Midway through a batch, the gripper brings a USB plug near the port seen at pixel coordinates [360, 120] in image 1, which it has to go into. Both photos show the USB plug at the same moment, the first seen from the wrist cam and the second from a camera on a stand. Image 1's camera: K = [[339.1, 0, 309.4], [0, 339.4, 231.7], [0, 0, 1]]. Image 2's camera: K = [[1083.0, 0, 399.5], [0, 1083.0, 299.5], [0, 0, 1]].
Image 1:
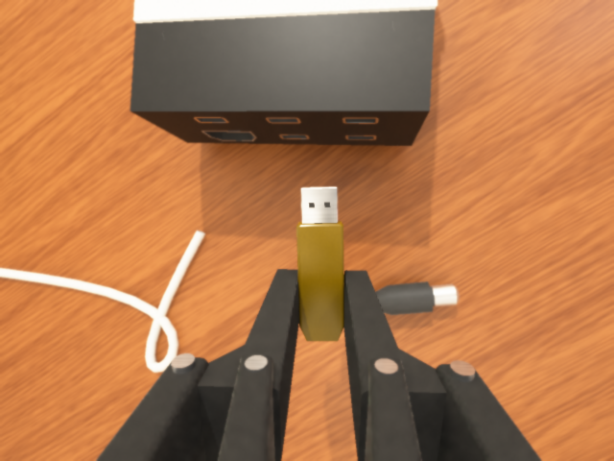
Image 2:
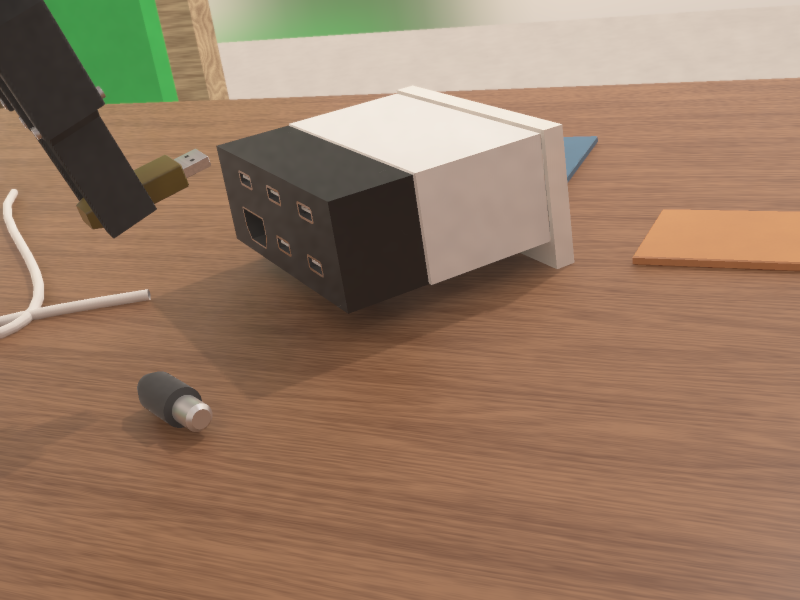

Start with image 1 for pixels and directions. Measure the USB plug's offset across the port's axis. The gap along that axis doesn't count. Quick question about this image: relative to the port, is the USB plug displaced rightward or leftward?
It's displaced leftward.
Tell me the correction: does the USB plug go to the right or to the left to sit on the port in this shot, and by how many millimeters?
To the right, 14.1 millimeters
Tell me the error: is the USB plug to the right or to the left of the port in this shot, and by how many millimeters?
To the left, 14.1 millimeters
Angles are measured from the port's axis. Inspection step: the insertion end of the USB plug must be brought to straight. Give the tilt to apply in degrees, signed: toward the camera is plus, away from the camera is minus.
-10°
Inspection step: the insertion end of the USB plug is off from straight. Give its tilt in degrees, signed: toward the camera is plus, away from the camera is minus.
10°
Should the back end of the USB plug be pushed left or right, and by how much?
Left, 4°
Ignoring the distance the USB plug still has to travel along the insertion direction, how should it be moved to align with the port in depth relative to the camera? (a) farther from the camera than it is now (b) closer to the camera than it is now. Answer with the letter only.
a
